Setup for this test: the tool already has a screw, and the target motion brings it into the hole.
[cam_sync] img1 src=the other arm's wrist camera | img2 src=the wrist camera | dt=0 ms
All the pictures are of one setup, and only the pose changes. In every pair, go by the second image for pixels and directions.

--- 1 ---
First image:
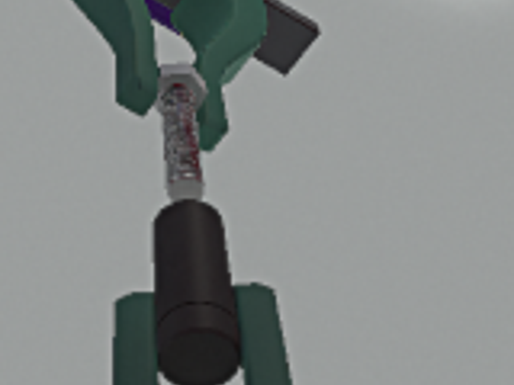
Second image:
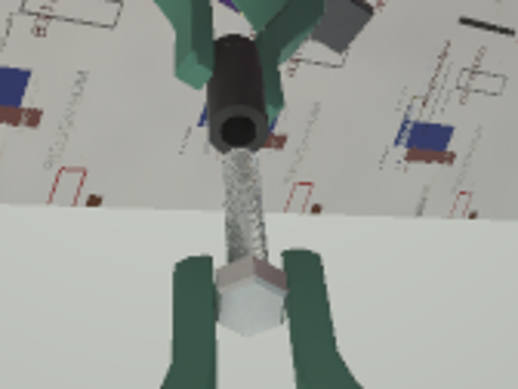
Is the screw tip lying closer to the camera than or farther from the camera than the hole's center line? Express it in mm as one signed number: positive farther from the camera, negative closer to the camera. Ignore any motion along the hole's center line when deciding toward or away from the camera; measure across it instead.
0
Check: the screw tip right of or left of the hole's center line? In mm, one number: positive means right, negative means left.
0
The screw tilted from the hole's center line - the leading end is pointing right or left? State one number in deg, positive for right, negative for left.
0

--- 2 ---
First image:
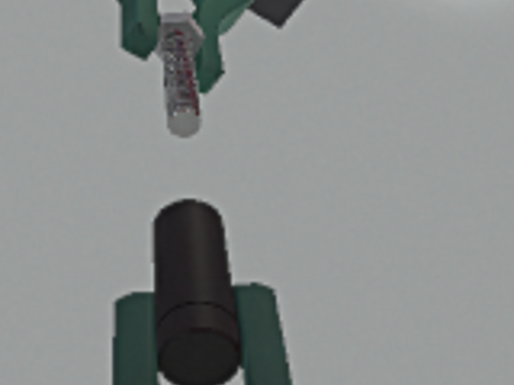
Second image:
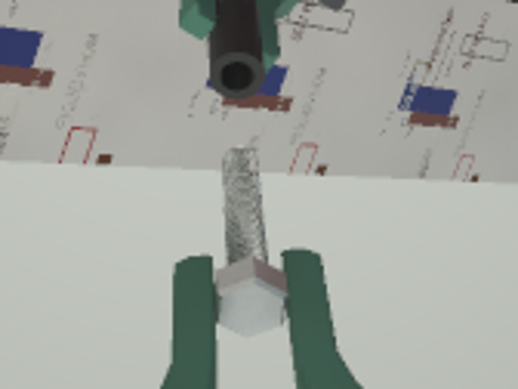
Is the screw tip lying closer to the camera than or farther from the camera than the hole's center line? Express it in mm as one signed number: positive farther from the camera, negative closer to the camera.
-1
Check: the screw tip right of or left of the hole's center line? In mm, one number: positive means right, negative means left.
0
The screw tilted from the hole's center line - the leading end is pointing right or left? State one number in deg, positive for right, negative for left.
-1

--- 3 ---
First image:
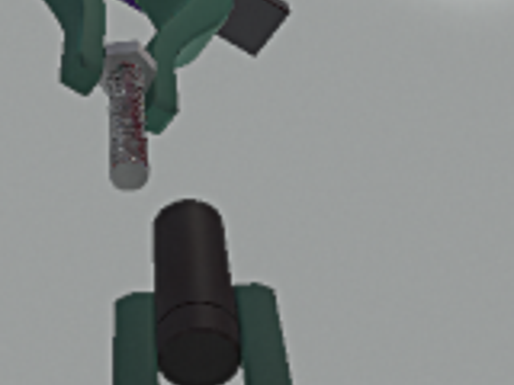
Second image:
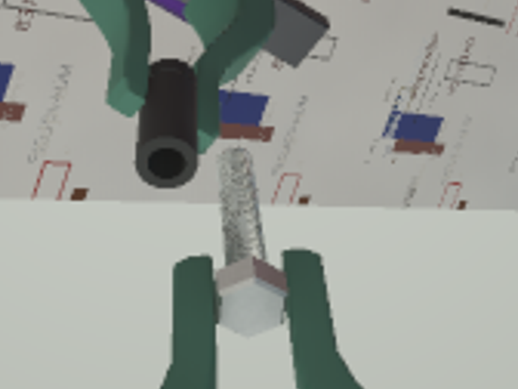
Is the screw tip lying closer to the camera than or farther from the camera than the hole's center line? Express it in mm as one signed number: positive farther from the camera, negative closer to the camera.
-2
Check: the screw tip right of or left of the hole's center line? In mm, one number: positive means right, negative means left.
11
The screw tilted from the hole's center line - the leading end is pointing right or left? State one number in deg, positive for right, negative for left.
-2

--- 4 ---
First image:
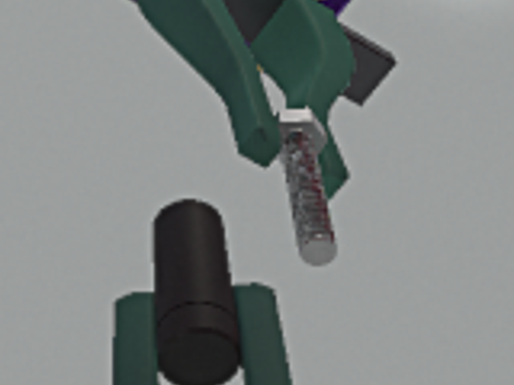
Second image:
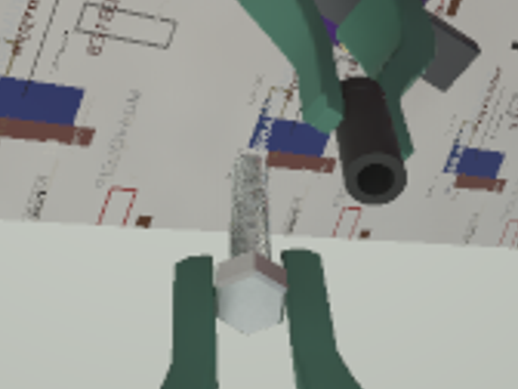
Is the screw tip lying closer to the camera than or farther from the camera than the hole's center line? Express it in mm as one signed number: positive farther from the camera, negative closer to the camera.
-7
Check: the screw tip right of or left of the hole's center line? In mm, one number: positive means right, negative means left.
-20
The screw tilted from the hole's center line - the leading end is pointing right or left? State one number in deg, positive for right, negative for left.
1

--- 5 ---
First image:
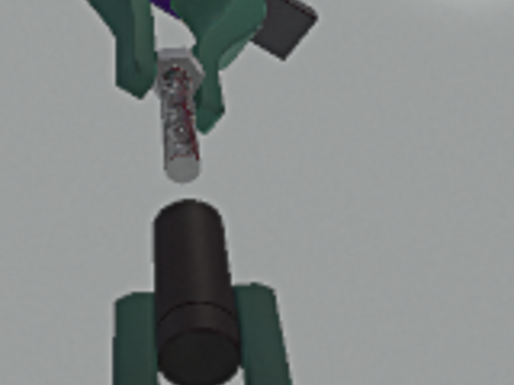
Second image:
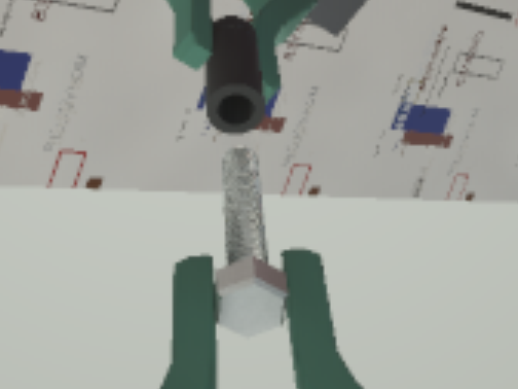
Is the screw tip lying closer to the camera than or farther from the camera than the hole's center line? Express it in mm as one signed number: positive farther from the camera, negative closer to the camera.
0
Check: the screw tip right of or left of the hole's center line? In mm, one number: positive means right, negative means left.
0
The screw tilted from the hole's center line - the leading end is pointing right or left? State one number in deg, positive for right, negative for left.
0

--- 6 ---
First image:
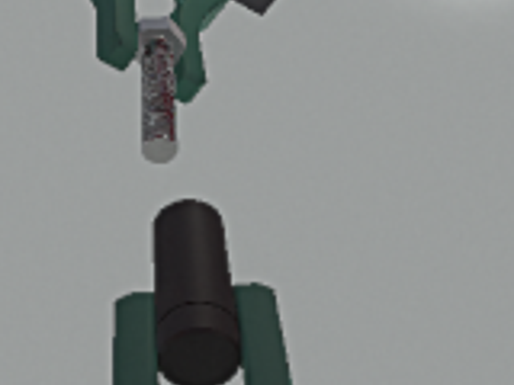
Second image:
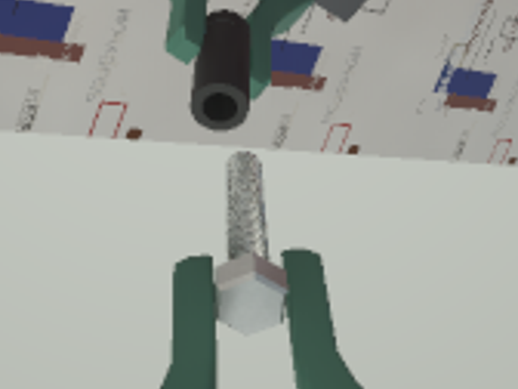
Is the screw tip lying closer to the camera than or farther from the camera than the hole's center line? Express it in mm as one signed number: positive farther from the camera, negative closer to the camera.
-1
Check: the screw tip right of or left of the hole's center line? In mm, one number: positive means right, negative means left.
4
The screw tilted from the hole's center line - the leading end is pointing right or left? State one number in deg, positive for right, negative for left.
-3
